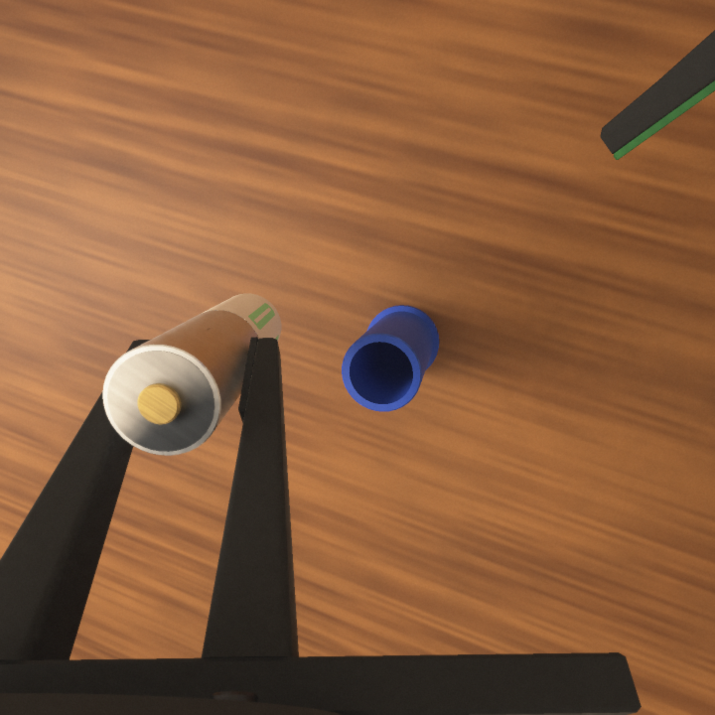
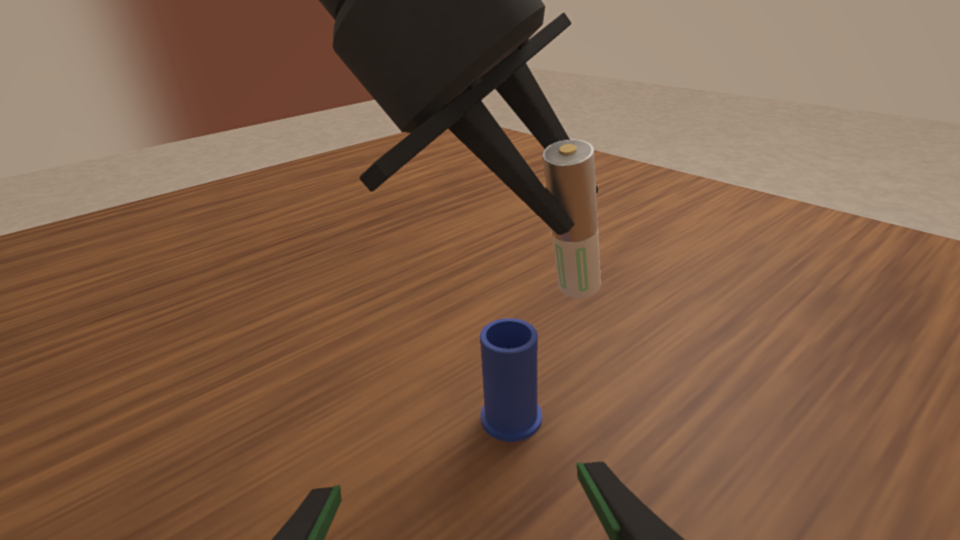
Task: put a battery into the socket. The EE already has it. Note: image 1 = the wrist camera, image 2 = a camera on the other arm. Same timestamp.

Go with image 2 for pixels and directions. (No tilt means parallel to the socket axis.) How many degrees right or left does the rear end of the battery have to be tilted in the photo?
6° right.
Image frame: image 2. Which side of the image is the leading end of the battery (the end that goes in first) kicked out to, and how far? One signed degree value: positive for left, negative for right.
-6°
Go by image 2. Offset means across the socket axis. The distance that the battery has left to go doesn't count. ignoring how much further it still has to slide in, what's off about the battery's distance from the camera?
it's too far
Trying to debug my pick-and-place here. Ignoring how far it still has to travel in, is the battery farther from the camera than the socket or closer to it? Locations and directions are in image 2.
Farther
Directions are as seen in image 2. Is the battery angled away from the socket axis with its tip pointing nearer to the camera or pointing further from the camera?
Further
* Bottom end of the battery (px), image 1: (249, 325)
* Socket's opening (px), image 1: (380, 373)
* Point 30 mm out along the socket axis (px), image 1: (357, 407)
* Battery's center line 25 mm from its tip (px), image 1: (226, 345)
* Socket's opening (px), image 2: (508, 334)
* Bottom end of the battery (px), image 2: (579, 284)
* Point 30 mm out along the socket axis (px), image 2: (506, 270)
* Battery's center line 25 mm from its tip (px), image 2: (575, 239)
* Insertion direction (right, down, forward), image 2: [0.05, 0.87, 0.50]
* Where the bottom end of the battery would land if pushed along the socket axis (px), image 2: (578, 301)
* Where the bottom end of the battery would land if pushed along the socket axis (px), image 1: (261, 320)
